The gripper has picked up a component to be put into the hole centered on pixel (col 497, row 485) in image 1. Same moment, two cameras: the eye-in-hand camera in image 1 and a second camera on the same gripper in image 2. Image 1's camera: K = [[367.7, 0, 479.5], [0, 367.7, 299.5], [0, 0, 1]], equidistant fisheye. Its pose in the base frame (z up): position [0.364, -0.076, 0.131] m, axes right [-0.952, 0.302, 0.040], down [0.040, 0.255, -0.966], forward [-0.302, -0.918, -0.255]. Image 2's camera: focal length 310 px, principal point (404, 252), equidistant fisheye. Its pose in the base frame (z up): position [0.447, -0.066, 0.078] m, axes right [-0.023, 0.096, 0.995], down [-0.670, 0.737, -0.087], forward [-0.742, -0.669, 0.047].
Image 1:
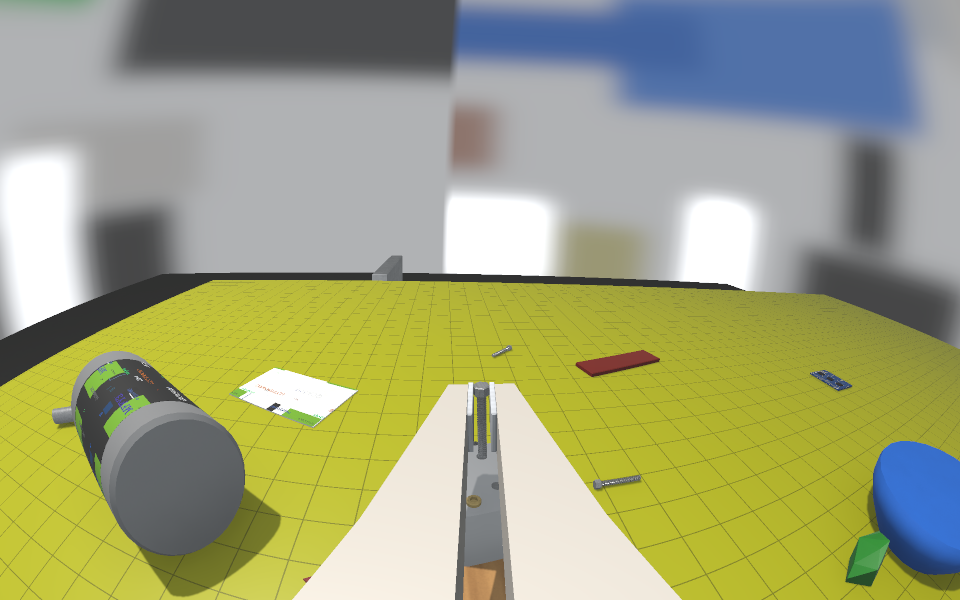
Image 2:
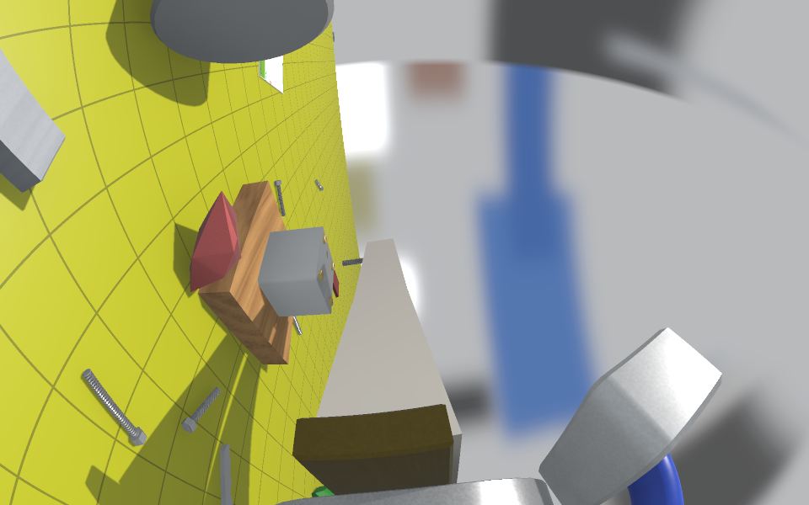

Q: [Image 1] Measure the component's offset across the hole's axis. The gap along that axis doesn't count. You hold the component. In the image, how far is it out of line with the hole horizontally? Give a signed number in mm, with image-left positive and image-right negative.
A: +5.6 mm

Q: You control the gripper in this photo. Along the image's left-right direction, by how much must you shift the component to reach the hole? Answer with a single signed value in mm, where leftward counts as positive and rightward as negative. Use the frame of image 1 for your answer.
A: -5.6 mm

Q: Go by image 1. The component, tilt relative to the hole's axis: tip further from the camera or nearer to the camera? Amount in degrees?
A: Nearer, 1°

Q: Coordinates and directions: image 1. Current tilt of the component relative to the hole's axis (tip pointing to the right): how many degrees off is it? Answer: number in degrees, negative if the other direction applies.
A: +3

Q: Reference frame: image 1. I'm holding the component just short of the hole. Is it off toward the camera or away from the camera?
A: It's off away from the camera.

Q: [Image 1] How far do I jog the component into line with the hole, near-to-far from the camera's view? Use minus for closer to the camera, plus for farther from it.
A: -4.3 mm
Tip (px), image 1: (482, 455)
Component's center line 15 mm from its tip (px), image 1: (481, 417)
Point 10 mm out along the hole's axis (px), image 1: (499, 463)
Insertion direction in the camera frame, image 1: [-0.04, 0.97, 0.26]
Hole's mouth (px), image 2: (324, 278)
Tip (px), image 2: (342, 263)
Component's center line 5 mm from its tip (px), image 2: (352, 262)
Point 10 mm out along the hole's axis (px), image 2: (344, 277)
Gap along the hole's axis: 9.4 mm
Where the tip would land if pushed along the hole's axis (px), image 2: (324, 265)
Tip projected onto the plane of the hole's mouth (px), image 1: (481, 476)

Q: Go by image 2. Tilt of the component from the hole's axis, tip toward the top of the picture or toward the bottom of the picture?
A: Down

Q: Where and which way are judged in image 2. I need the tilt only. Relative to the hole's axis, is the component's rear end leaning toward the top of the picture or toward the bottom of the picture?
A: Up

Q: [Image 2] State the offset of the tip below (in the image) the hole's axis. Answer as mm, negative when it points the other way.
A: -6.9

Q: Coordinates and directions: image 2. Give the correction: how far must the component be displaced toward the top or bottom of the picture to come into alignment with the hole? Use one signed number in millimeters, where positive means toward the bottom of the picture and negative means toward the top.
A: +6.9 mm
